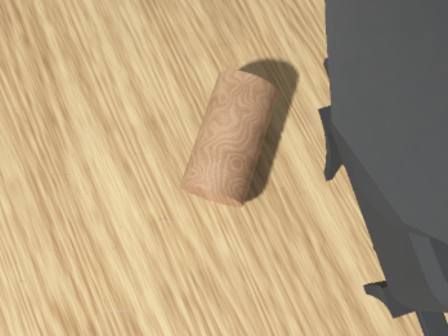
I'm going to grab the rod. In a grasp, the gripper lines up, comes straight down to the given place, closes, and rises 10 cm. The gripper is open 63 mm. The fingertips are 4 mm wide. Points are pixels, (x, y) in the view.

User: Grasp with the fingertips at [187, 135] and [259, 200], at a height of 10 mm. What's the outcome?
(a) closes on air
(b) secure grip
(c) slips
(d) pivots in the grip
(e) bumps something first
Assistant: b
